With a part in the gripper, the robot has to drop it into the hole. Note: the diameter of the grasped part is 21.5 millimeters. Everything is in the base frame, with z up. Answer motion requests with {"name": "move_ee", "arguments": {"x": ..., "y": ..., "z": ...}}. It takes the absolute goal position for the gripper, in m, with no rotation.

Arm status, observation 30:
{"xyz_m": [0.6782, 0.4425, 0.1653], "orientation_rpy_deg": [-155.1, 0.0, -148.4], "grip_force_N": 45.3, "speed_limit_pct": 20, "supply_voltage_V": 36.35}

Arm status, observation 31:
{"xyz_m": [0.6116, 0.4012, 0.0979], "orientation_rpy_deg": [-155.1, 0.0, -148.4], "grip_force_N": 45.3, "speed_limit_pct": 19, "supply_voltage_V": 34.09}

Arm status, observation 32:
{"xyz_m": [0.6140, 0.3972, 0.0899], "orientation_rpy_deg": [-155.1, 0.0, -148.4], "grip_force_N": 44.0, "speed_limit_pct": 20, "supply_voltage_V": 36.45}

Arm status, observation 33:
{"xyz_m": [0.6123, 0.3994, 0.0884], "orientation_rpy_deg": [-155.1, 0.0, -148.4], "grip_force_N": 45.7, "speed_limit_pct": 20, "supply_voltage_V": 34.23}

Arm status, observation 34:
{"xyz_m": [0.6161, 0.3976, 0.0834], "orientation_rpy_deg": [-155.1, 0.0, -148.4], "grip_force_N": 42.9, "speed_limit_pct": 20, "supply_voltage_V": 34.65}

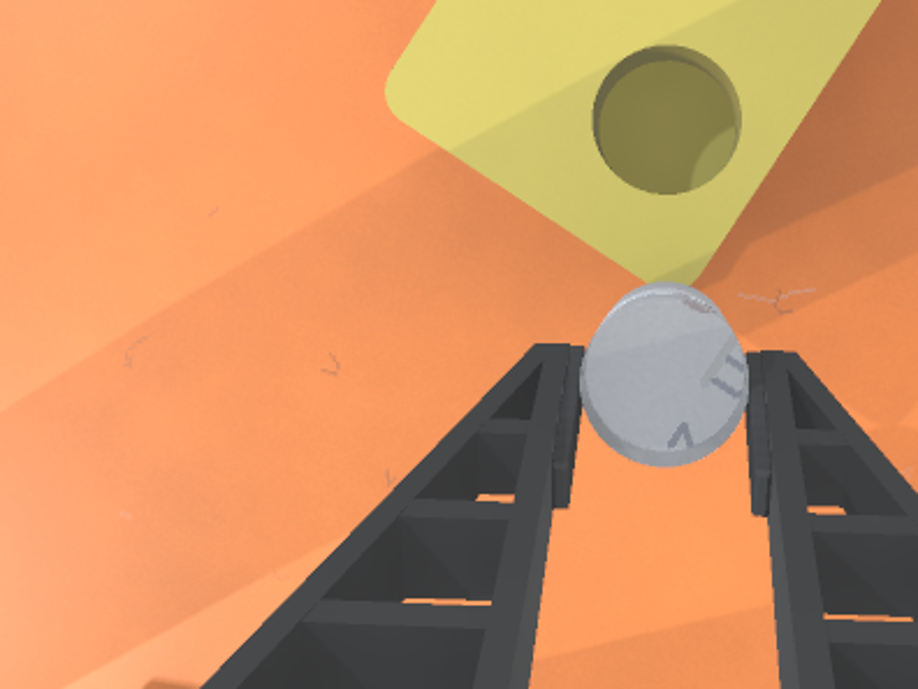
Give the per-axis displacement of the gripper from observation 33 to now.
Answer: [0.0038, -0.0018, -0.0050]
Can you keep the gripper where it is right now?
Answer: {"name": "move_ee", "arguments": {"x": 0.6161, "y": 0.3976, "z": 0.0834}}
